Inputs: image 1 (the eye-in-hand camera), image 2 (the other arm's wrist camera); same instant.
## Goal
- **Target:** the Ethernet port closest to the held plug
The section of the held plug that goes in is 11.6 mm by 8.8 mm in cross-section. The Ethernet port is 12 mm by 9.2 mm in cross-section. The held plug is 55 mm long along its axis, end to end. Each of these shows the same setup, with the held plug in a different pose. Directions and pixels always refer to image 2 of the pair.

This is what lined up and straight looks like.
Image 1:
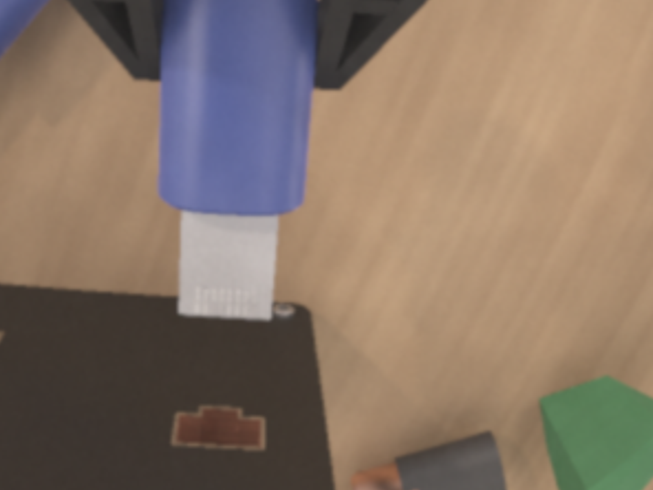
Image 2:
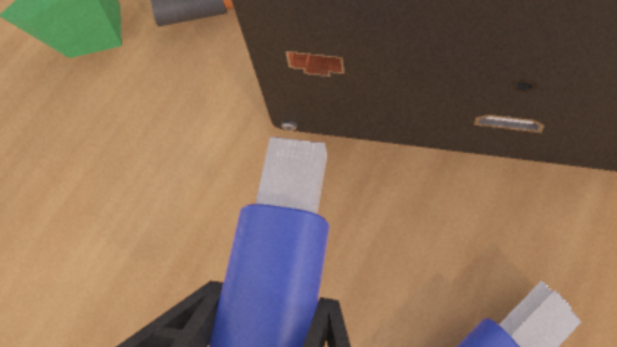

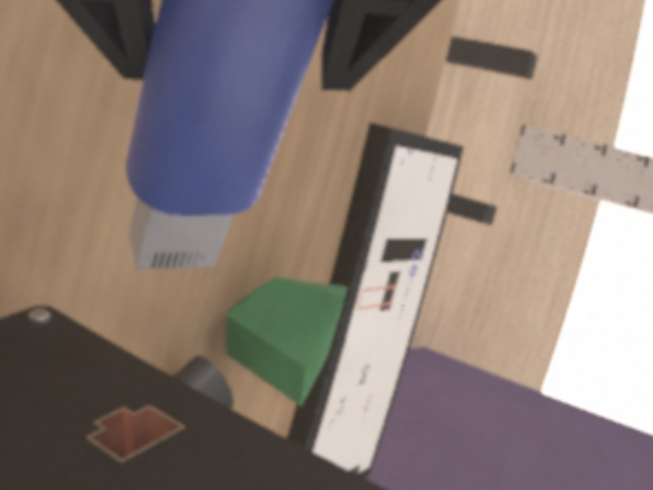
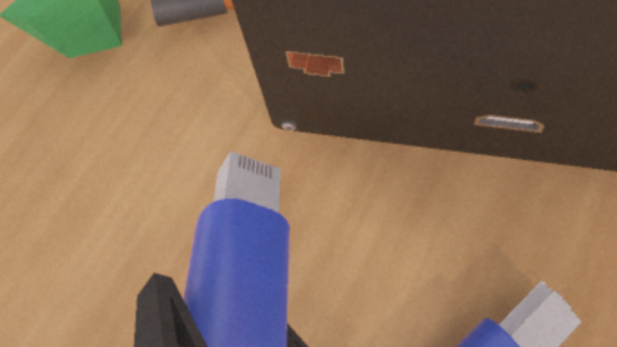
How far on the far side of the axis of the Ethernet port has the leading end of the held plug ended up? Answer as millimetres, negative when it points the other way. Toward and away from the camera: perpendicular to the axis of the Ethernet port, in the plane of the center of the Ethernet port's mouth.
5.9

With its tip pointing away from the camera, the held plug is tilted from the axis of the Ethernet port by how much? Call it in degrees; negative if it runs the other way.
27

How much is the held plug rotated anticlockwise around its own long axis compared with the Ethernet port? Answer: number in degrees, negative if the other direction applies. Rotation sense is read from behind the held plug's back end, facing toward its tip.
-30

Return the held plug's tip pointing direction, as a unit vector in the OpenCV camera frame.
[-0.04, -0.53, 0.85]

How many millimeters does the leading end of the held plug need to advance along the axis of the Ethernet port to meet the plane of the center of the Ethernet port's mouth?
25.2 mm

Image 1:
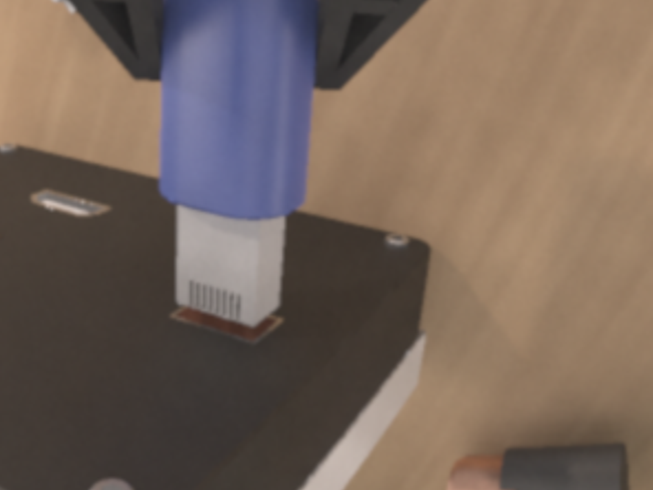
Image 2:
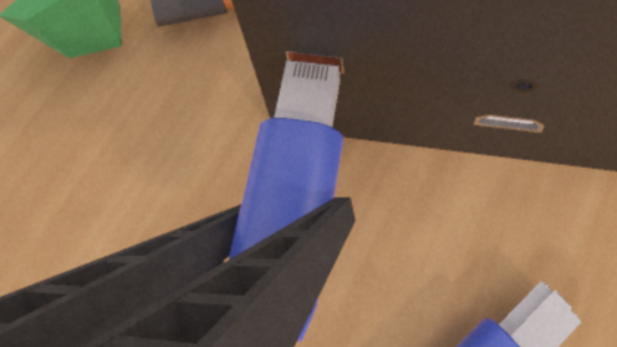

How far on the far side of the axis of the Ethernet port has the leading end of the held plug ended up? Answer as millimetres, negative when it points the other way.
0.0

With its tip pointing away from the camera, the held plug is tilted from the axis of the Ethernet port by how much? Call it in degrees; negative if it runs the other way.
0

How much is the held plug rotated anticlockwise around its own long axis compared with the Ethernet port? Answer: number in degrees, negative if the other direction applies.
0

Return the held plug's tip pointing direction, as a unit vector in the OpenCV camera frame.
[0.15, -0.83, 0.53]

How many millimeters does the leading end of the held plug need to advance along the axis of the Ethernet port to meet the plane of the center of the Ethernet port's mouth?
1.8 mm

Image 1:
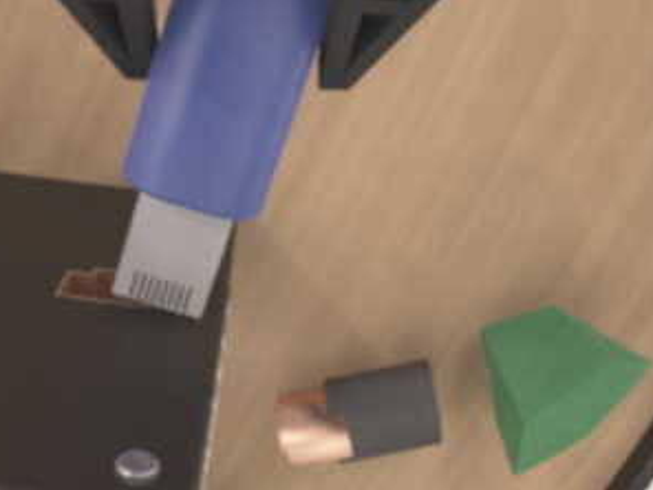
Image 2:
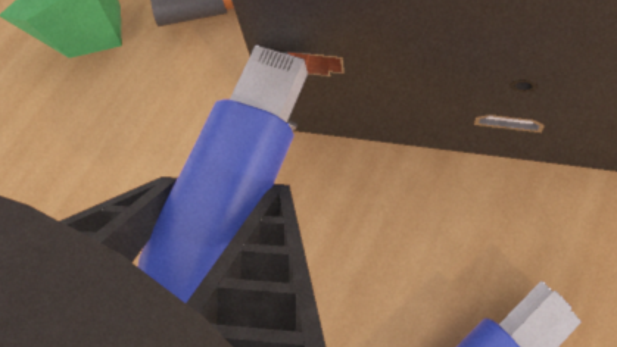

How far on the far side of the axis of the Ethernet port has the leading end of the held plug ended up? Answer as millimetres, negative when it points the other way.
-1.0

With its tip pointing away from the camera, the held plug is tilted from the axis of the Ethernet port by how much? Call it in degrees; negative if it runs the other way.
-3

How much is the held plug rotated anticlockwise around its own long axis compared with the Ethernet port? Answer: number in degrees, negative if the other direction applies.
2

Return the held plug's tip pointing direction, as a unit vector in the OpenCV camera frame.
[0.34, -0.80, 0.49]

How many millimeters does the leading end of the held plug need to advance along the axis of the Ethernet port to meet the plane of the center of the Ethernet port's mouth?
1.3 mm

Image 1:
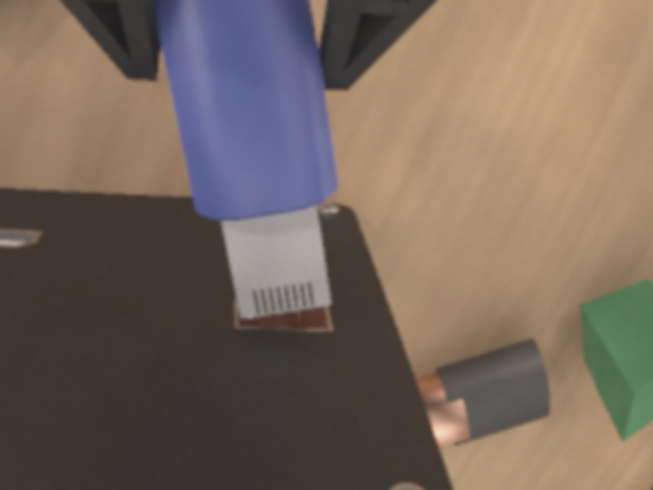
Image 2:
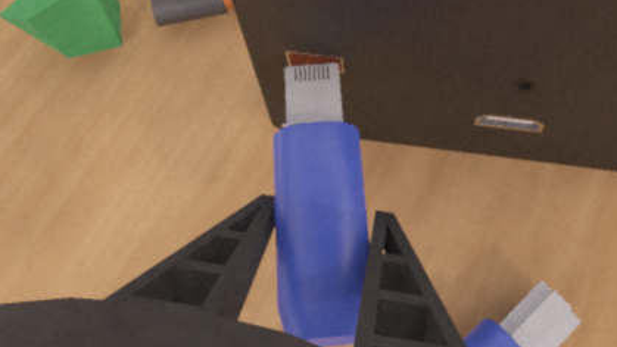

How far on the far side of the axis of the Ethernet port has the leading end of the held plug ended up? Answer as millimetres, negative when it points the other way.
-1.6

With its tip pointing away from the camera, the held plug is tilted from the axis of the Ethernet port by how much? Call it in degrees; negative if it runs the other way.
2

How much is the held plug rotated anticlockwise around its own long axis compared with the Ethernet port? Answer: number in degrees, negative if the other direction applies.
-1

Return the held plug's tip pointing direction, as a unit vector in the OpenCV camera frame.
[-0.08, -0.84, 0.54]

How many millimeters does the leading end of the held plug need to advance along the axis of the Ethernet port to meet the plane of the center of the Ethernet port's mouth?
3.1 mm
